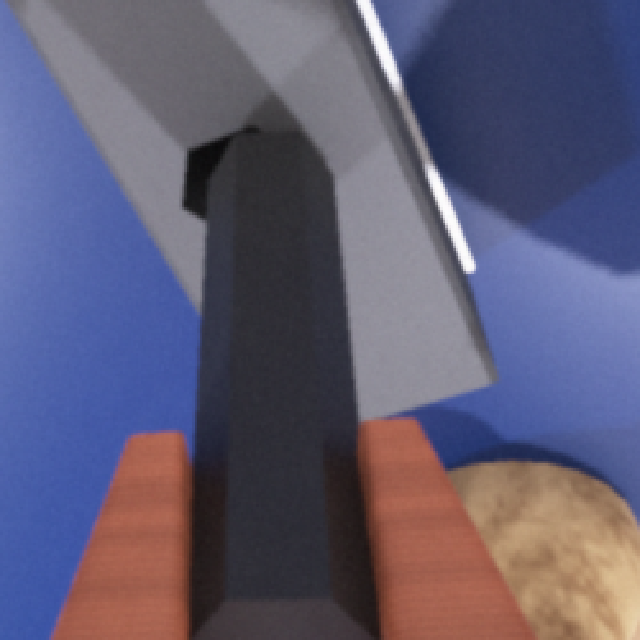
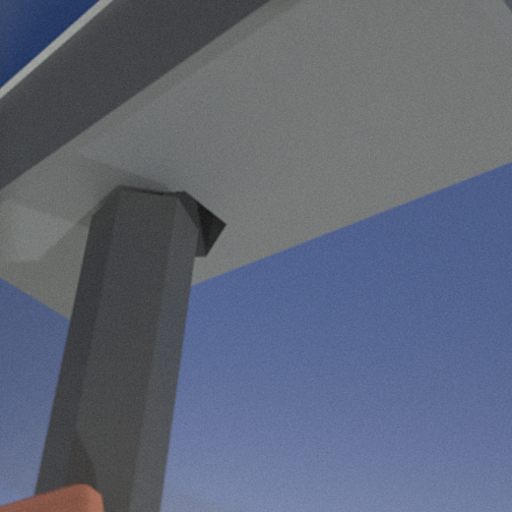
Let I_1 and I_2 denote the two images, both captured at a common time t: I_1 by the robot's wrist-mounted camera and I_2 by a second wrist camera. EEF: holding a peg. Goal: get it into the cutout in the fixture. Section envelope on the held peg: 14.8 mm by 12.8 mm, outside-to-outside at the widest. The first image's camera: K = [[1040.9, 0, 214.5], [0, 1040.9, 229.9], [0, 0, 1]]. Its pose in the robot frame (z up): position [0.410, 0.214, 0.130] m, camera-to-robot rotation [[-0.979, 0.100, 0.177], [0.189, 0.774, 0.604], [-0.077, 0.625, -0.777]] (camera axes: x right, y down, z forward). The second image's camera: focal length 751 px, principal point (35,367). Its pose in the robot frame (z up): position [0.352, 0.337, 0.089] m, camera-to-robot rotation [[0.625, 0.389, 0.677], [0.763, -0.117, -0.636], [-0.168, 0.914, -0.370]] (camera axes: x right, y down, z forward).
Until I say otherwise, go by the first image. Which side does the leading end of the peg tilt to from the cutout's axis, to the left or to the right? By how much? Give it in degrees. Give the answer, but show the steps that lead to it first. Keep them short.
Leading end at (270,177)
50 mm back along its center line: (279,535)
If it were straight, that would be at (298,526)
The difference has a component of 19.4 px to the left
At about 12.46 px/mm, that's 19.4 / 12.46 = 1.6 mm
Its back end leans asin(1.6 / 50) = 2° that way, so its leading end points to the right
Answer: right, 2 degrees
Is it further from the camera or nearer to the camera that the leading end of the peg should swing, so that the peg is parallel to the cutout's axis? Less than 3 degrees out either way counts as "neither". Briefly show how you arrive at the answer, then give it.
If it were straight, the peg would be seen about 34° from end-on
It's seen about 35° from end-on
Its back end leans 35 - 34 = 1° further from the camera, so its leading end points nearer to the camera
Answer: neither
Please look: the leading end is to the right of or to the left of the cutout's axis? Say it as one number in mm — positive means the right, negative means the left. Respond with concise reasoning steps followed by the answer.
Leading end at (270,177), cutout at (244,184)
Gap along the axis ≈ 1.4 mm
Pushed straight in, it lands at (270,171)
Its miss has a component of 26.8 px to the right
Scale that way ≈ 8.33 px/mm
Offset = 26.8 / 8.33 = 3.2 mm
Answer: +3.2
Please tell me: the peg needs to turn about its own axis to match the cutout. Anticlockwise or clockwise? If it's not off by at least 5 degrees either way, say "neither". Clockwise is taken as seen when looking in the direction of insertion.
anticlockwise
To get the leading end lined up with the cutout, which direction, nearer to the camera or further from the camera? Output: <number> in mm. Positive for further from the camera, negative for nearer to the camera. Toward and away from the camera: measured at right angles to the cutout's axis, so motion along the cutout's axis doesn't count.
+1.7
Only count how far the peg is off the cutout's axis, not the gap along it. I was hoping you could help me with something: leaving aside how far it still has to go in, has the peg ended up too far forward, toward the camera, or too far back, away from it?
forward
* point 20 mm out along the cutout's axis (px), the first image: (248,291)
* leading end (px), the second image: (144,222)
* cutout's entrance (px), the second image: (166,227)
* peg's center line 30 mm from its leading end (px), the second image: (110,423)
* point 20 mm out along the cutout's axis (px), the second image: (141,350)
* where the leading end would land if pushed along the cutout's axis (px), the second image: (146,215)
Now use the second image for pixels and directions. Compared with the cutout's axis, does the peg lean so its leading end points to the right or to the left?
left
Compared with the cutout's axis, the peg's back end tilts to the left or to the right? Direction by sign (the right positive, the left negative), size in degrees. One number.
+2
